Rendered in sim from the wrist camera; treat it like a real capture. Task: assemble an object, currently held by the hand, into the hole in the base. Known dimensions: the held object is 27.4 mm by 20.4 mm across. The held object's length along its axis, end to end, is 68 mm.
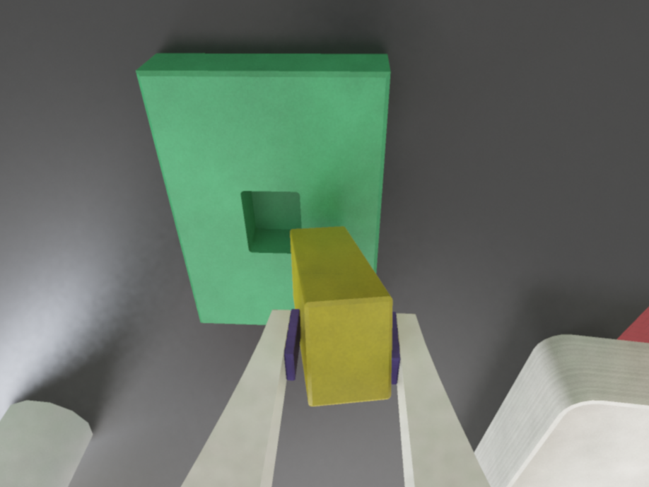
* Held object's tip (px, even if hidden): x=318, y=262
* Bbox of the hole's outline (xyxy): [240, 190, 303, 253]
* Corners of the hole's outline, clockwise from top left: x=240, y=190, x=299, y=191, x=303, y=253, x=249, y=252
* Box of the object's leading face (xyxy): [292, 228, 344, 295]
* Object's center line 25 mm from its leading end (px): x=327, y=287
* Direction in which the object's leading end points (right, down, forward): [-0.12, -0.27, 0.95]
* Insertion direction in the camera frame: [0.05, -0.61, 0.79]
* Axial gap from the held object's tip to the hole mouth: 0.80 cm
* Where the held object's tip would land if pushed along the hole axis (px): x=320, y=249
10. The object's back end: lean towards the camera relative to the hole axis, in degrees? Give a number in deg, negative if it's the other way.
23
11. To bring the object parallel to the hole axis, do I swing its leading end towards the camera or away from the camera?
Towards
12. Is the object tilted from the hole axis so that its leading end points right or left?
Left
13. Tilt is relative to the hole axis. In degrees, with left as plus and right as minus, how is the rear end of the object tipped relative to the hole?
-6°
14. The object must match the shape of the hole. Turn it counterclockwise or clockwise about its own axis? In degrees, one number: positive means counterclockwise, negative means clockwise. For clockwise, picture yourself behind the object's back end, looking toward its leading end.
0
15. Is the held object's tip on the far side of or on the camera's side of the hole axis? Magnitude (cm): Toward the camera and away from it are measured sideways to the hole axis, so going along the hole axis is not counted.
0.81 cm to the far side
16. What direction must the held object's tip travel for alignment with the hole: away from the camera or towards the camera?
Towards
